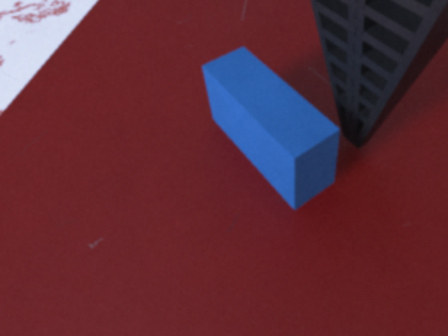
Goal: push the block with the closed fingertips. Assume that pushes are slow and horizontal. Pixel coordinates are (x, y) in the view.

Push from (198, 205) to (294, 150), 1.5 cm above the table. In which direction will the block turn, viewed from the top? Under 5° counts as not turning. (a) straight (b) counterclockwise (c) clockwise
b
